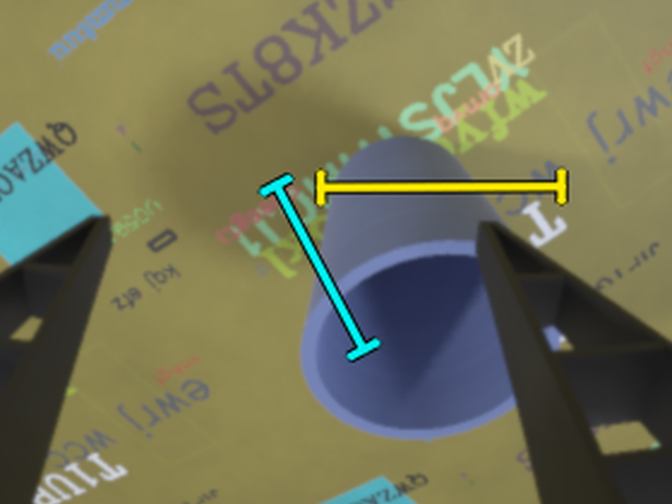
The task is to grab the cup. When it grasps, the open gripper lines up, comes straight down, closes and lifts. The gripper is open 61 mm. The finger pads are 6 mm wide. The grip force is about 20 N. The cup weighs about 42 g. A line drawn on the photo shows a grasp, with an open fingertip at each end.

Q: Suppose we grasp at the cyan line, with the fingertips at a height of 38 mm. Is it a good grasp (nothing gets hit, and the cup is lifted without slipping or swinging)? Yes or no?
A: No
